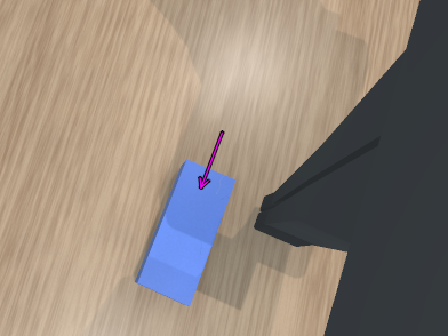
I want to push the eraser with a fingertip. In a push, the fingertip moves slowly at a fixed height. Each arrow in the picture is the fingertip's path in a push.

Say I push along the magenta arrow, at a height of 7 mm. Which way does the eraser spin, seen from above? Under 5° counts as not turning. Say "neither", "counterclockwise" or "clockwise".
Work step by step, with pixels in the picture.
The push goes from (222, 132) to (201, 187).
In the picture, it goes mostly down.
The center of mass is at (185, 231).
The push's line passes through the center of mass.
Pushing down, through the center of mass, slides it with almost no turn.
Answer: neither
